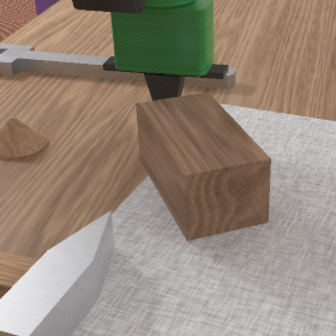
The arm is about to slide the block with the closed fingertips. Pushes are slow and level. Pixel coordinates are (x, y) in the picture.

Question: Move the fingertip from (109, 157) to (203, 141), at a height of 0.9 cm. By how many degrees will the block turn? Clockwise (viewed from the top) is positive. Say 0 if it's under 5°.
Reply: 43
